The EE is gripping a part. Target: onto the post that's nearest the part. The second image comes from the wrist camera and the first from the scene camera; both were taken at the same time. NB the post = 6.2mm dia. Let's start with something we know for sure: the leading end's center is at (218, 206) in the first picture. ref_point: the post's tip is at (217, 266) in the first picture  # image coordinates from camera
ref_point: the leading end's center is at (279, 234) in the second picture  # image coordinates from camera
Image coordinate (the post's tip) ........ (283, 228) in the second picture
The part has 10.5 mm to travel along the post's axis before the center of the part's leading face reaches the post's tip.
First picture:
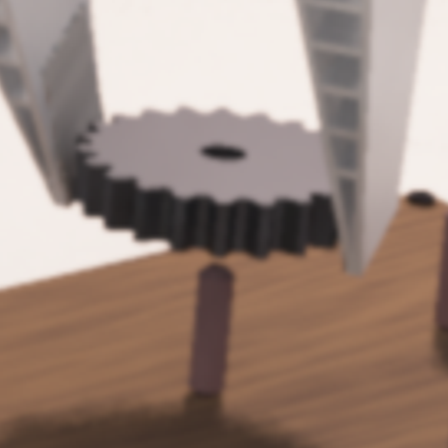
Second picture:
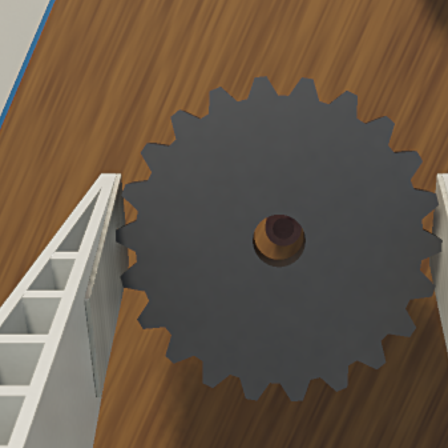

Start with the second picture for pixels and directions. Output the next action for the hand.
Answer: Shift the part 0.7 mm to the right. Then slide it straight on.
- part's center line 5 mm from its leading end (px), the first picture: (221, 178)
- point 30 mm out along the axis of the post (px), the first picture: (233, 96)
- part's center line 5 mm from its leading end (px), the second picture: (279, 237)
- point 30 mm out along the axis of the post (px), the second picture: (284, 247)
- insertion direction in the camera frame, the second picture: [0.00, -0.07, 1.00]
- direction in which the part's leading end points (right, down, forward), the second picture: [0.00, -0.07, 1.00]
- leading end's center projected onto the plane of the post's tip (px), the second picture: (279, 228)
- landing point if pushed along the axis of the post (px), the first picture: (213, 265)

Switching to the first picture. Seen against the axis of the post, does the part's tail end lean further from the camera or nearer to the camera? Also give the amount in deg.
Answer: 0 deg
